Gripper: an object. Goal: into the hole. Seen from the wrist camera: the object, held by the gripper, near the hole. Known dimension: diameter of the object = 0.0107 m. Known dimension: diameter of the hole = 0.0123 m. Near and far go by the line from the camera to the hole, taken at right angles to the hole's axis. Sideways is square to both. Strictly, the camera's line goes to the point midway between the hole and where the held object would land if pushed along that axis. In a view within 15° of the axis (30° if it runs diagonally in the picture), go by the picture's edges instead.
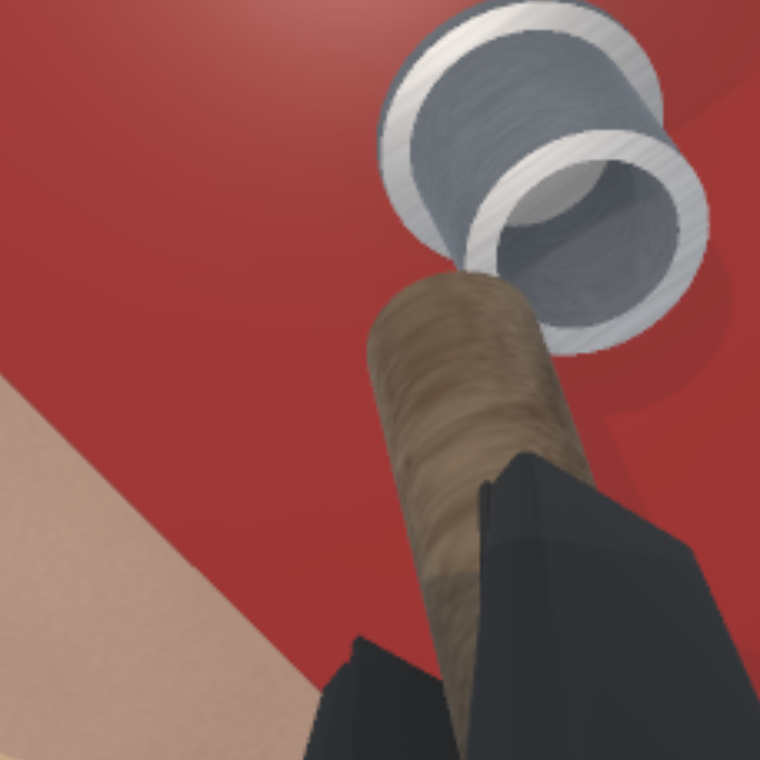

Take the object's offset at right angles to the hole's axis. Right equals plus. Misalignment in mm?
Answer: -10.3 mm
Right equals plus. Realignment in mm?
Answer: 10.3 mm
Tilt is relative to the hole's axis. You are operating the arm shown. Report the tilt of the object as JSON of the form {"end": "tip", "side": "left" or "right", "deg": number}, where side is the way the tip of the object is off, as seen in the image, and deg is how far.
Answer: {"end": "tip", "side": "right", "deg": 5}
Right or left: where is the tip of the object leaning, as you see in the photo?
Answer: right
